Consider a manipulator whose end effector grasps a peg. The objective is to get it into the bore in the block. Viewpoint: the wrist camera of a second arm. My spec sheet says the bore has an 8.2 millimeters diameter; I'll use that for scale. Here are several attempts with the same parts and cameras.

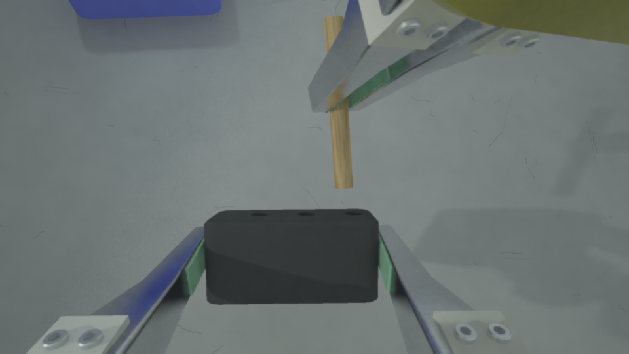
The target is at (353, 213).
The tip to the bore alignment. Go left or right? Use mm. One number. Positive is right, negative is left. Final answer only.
+4.4
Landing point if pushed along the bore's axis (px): (343, 213)
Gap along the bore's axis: 11.3 mm

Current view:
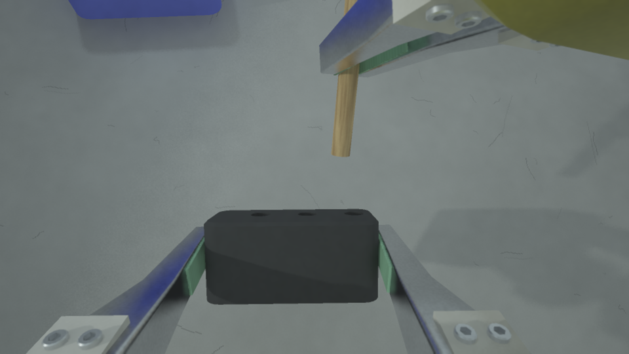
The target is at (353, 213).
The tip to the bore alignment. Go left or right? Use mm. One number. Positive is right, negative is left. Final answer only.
+5.7
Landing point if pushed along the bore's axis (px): (340, 213)
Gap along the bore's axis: 25.3 mm

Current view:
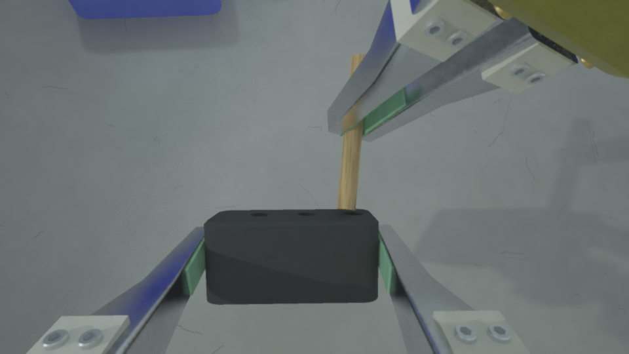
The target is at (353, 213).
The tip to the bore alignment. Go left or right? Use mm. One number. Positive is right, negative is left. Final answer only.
+3.3
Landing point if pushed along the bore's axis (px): (346, 214)
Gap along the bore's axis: 2.0 mm

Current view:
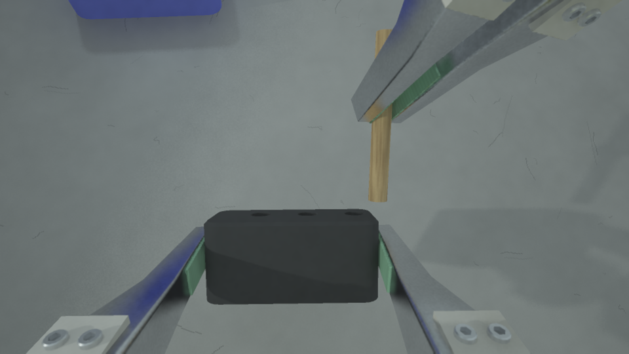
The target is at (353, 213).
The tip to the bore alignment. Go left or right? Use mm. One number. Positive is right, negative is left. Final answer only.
-10.0
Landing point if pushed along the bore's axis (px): (377, 213)
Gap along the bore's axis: 5.7 mm

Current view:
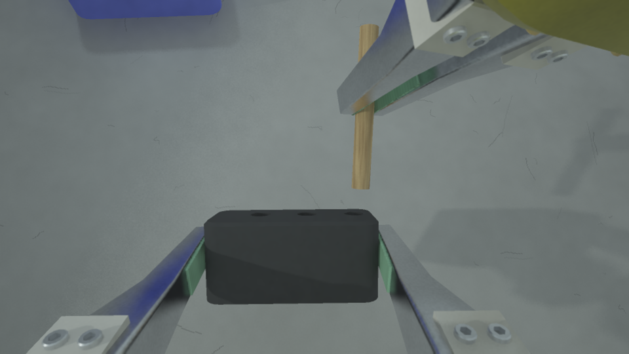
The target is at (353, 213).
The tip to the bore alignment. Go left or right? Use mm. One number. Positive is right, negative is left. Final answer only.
-2.8
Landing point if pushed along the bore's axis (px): (360, 210)
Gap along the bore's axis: 10.2 mm

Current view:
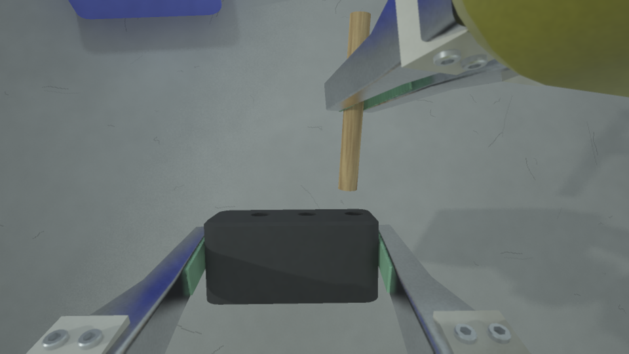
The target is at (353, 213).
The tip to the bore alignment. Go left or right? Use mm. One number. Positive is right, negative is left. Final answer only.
+2.7
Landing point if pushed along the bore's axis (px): (347, 214)
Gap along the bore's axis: 10.9 mm

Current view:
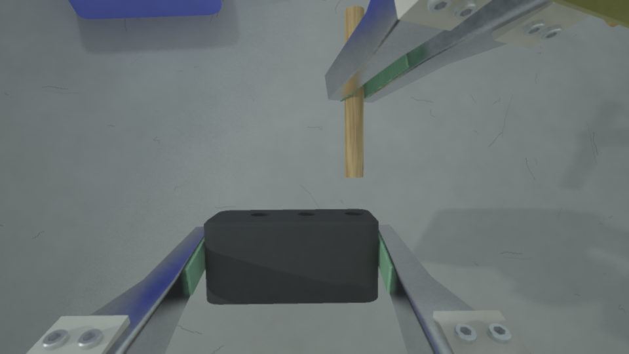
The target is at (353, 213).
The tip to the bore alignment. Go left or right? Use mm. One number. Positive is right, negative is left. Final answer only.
0.0
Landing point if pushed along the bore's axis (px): (353, 213)
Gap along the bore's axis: 15.8 mm

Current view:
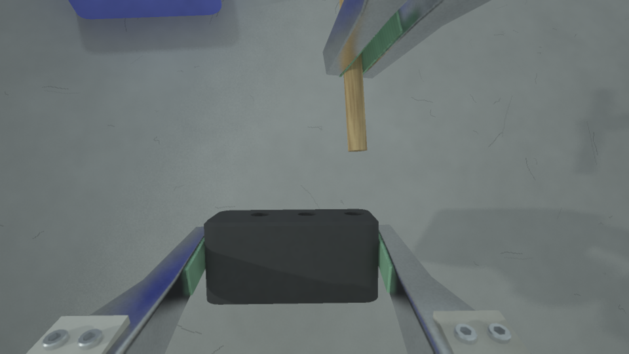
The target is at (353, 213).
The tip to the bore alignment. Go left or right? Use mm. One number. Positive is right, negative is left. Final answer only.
-1.5
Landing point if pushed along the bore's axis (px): (357, 214)
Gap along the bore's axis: 26.9 mm
